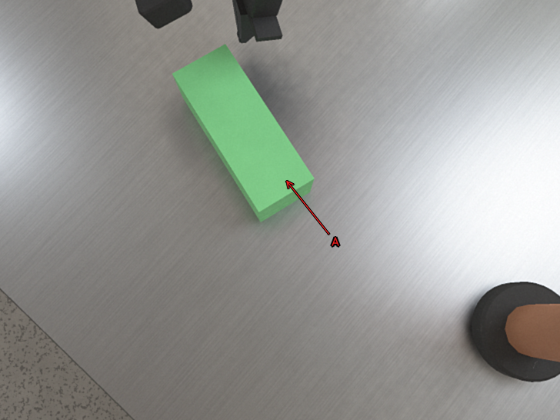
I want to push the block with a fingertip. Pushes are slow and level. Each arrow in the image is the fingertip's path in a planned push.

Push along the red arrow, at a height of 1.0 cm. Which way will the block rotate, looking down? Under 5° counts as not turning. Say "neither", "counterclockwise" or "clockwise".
neither
